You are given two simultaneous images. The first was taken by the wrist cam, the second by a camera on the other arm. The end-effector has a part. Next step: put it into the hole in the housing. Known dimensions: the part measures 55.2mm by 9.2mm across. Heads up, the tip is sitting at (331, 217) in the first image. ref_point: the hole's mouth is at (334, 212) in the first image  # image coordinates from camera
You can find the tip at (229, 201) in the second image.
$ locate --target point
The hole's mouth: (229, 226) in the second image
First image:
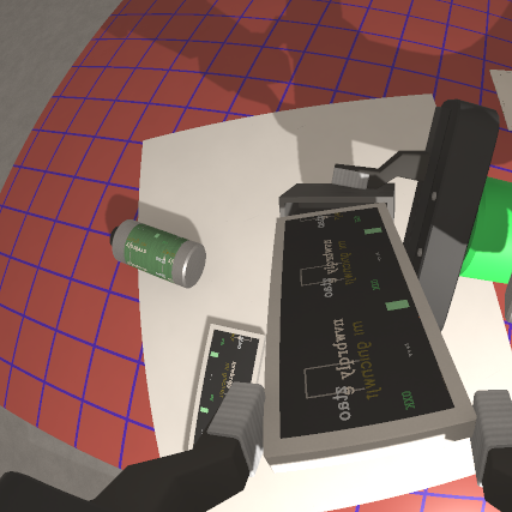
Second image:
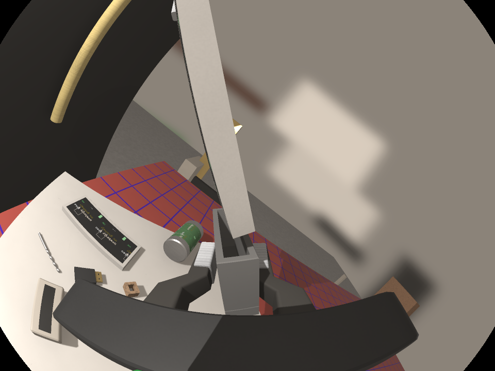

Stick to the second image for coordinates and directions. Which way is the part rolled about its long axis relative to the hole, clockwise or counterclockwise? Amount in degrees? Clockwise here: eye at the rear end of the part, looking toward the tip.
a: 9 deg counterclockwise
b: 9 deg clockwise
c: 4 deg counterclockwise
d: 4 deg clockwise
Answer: c
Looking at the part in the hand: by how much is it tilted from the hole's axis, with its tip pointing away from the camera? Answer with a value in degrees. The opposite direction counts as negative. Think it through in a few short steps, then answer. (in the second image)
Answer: If it were straight, the part would be seen about 72° from end-on
It's seen about 58° from end-on
Its rear end leans 72 - 58 = 14° toward the camera, so its tip points away from the camera
So: 14
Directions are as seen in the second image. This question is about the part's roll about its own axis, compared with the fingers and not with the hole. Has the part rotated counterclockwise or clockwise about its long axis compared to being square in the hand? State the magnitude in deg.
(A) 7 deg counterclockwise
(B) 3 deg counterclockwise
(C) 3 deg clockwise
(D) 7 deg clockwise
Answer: B
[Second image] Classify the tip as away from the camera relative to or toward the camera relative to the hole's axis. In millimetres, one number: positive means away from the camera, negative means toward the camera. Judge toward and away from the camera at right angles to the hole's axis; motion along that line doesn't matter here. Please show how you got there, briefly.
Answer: The second image: tip at (229, 201), hole at (229, 226)
The first image: tip at (331, 217), hole at (334, 212)
Let g be the gap along the axis, d the offset away from the second image's camera, and s the offset to the right in the second image
s ≈ 1.2 mm
In the second image it looks 12.9 mm out along the axis: 0.9 g + 0.44 d = 12.9
In the first image it looks 0.1 mm across the axis (right is positive): -0.87 d - 0.49 s = 0.1
Solving: g = 14.7 mm, d = -0.8 mm
So: -0.8
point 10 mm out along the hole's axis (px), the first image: (331, 217)
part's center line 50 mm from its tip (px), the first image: (340, 272)
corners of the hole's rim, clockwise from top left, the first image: (284, 202), (387, 202), (387, 221), (285, 221)
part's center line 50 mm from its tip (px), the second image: (205, 102)
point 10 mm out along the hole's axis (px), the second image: (227, 209)
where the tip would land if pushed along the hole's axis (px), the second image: (231, 227)
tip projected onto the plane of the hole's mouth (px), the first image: (336, 210)
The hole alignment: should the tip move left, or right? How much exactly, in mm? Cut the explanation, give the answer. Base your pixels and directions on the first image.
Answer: left, 0.9 mm
